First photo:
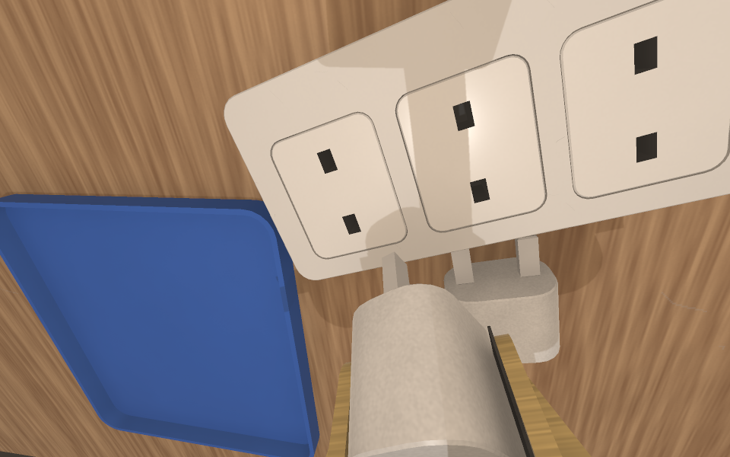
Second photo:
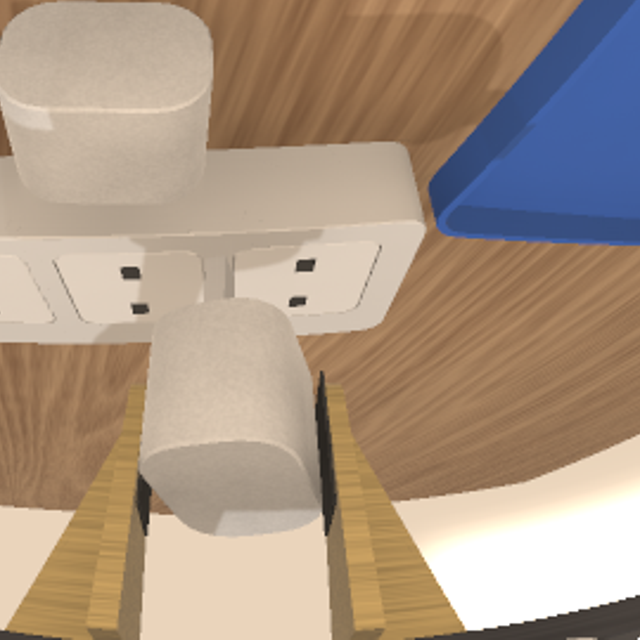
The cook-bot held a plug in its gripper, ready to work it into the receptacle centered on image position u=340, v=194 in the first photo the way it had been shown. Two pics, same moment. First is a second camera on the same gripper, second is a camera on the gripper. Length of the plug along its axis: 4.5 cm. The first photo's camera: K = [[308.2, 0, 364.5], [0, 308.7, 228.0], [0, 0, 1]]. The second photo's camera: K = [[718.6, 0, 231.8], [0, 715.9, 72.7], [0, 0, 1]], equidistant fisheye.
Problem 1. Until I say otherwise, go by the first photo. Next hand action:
Swing the plug's tail end 13.4 degrees to the left and 13.6 degrees nearer to the camera, pivoting on its tip. Twist it 16.3 degrees clockwise, as seen from its tail end. Shift the plug 30.0 mm to the left and 12.5 mm nearer to the camera. Then push it straight in.

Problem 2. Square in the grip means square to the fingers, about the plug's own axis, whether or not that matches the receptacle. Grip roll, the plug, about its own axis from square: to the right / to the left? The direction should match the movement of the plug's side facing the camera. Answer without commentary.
left

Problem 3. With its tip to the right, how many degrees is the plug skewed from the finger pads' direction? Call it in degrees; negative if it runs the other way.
0.0

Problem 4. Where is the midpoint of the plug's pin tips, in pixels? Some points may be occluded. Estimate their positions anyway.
(415, 280)

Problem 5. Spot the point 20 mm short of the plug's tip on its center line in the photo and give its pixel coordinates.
(425, 344)

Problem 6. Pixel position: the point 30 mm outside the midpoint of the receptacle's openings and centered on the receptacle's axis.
(308, 234)

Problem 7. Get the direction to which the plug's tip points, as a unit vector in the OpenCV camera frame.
[0.00, -0.66, 0.75]

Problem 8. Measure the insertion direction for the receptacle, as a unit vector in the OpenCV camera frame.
[0.17, -0.42, 0.89]

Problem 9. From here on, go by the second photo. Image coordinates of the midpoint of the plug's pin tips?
(235, 301)

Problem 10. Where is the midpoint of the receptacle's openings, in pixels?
(301, 284)

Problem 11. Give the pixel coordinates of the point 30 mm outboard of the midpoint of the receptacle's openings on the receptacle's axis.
(314, 397)

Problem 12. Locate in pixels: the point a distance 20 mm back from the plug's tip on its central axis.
(235, 378)

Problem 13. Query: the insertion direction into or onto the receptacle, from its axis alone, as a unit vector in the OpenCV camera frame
[-0.06, -0.75, 0.66]

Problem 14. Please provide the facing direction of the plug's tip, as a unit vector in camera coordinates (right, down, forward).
[0.01, -0.50, 0.87]

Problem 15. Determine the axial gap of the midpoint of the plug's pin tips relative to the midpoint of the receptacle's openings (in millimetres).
15.2

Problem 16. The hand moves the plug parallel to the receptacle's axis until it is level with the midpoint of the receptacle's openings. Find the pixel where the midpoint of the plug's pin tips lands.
(231, 237)

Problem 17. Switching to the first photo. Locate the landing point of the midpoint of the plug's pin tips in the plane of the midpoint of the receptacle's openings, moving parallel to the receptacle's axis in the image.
(416, 254)

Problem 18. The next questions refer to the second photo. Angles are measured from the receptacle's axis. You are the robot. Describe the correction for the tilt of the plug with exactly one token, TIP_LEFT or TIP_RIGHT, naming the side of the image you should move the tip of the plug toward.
TIP_LEFT
